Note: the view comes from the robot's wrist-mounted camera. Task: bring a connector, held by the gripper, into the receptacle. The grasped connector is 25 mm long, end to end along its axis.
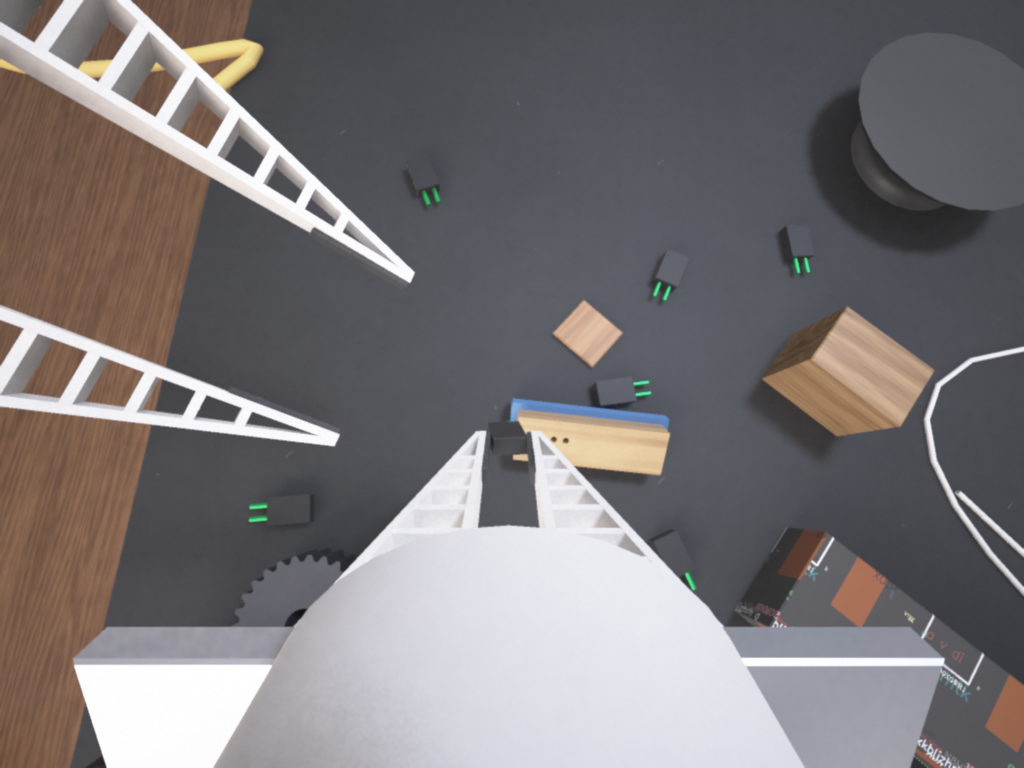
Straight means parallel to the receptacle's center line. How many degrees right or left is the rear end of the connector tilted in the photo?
8.5° right.

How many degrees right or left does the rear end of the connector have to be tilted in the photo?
8.5° left.

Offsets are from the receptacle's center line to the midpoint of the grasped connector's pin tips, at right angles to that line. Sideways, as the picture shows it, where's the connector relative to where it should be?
Too far left

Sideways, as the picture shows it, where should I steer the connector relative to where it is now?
Further right

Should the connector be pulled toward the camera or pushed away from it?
pushed

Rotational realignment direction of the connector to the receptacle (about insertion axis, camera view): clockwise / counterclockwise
clockwise

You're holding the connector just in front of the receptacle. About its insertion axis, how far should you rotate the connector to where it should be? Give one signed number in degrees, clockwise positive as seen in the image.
+6.7°
